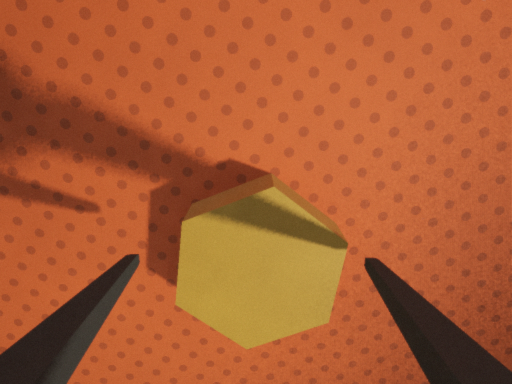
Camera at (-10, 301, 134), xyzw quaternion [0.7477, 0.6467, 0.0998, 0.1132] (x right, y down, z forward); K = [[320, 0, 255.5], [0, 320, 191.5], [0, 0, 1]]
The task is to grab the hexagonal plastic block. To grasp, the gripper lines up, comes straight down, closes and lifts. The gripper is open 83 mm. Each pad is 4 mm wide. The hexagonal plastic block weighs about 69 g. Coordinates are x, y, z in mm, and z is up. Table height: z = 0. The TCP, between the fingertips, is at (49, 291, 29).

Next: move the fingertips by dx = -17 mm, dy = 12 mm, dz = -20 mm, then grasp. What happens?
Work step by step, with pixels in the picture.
Open fingertips: (174, 193) and (375, 197)
Their height above the table: 9 mm
Way in: clear.
The fingers overlap it by 11 mm from their tips.
They meet a corner or a slope.
That's too steep for friction to hold.
Answer: It slips out as the fingers close.
